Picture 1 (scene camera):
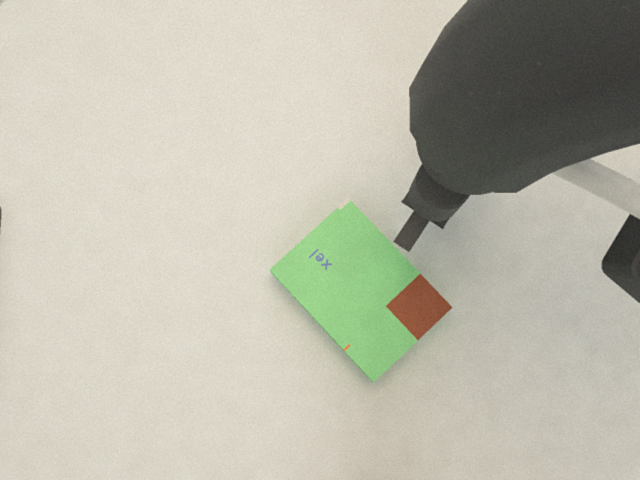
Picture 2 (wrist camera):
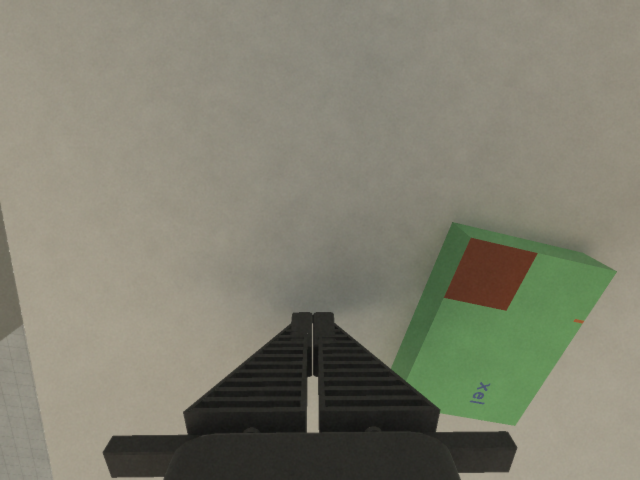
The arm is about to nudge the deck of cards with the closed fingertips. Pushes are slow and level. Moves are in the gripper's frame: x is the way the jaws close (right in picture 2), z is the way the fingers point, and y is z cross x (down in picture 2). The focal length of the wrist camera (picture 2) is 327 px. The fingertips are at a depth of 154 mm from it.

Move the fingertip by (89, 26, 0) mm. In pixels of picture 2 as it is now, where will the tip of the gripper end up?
(487, 368)

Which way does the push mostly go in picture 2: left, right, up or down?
right

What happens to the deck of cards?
It slides, and turns counterclockwise by about 40° (seen from above).

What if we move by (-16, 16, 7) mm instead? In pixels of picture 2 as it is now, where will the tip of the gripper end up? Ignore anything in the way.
(281, 344)

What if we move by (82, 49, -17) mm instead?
(481, 432)
